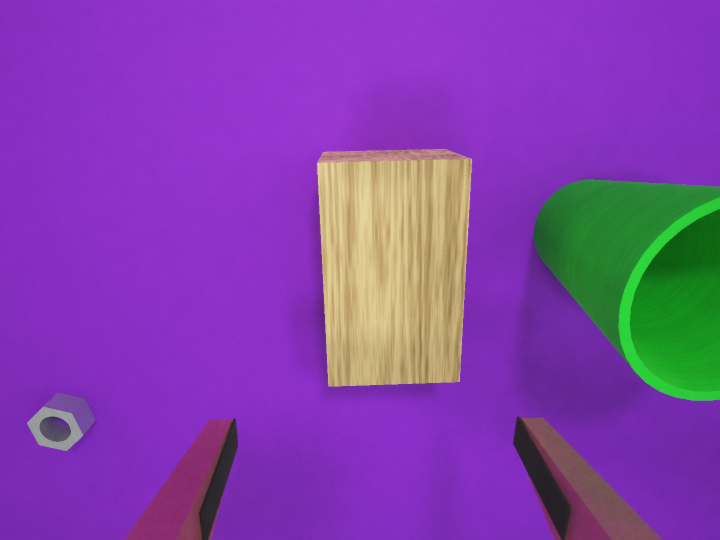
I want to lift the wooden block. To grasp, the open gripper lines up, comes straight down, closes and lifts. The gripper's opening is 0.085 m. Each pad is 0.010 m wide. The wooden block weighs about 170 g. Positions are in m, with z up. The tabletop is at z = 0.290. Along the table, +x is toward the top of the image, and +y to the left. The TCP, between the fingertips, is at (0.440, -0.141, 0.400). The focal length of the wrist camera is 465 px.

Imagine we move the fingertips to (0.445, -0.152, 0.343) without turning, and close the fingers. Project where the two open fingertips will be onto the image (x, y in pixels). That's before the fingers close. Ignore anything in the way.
(292, 331) and (495, 331)

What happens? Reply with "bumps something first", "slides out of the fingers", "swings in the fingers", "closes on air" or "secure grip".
closes on air
